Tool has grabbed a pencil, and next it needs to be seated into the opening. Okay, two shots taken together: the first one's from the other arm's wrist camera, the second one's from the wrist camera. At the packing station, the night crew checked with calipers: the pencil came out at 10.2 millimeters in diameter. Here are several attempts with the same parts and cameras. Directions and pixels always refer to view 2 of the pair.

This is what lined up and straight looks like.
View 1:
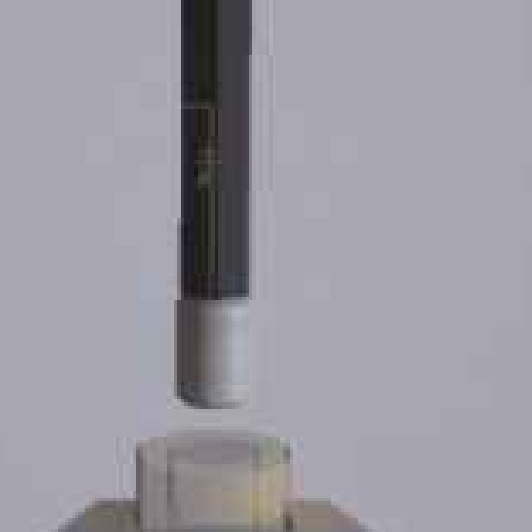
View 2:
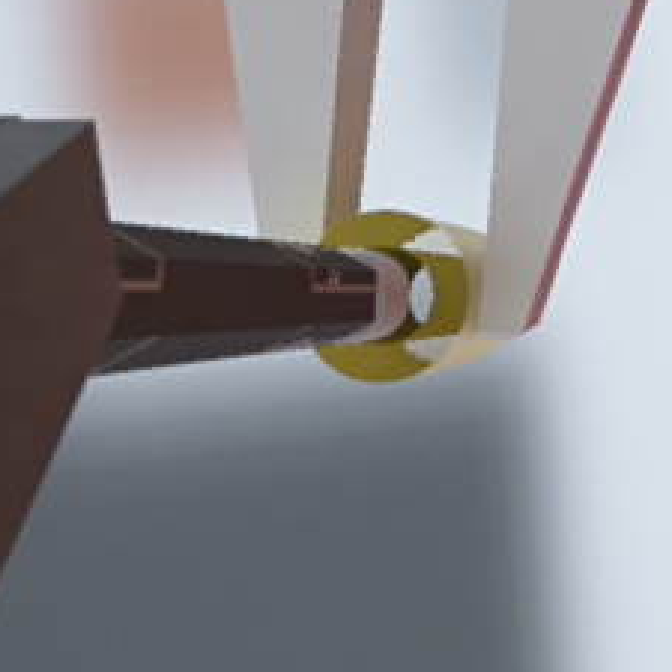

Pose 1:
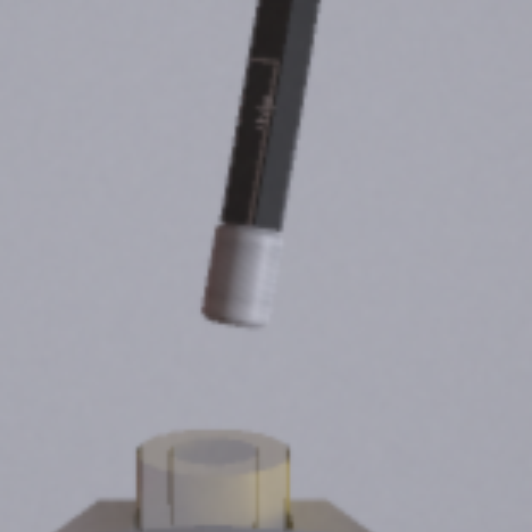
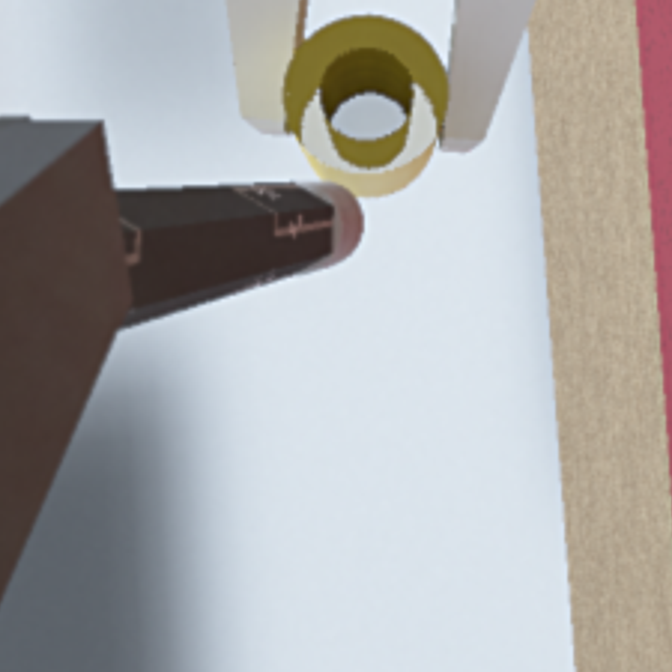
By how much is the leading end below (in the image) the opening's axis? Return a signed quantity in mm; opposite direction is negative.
17.6
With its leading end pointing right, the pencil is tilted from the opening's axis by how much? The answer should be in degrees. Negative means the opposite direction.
10
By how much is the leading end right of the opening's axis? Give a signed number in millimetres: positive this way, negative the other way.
-4.2
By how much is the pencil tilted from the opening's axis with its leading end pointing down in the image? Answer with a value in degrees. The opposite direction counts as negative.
-5
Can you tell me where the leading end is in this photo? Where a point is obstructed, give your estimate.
(321, 223)
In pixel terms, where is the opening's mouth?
(367, 93)

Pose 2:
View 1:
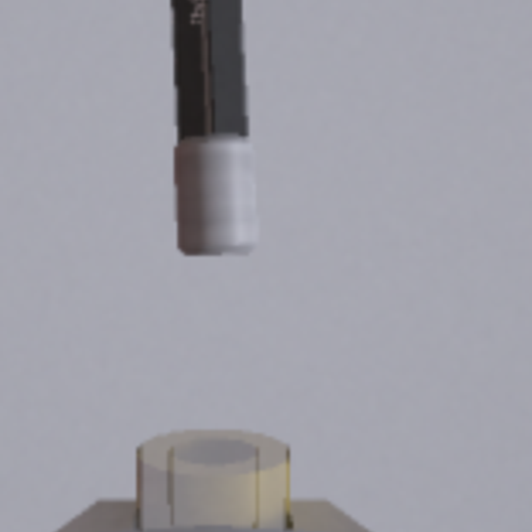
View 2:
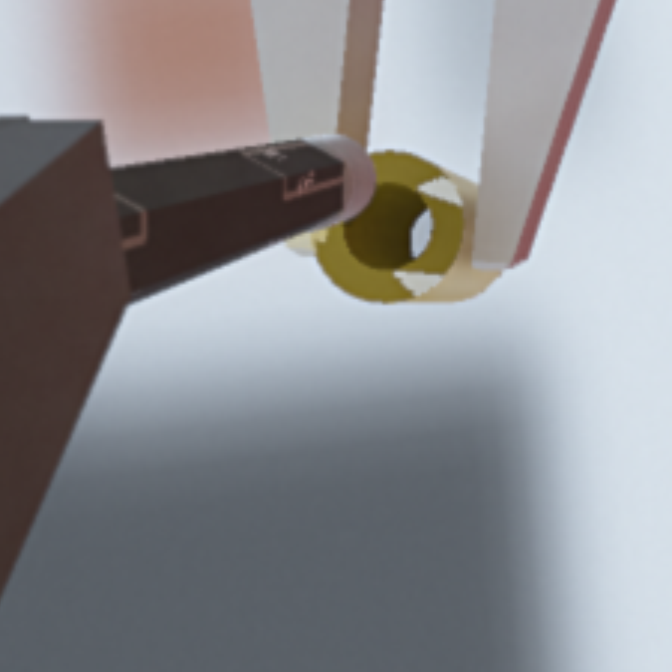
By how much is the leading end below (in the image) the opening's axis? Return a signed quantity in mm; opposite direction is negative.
-4.3
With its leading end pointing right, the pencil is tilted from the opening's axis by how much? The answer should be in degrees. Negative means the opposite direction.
-2
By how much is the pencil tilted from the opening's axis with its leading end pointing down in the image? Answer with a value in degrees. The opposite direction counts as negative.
-8
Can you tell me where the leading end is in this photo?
(333, 177)
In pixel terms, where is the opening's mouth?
(387, 226)
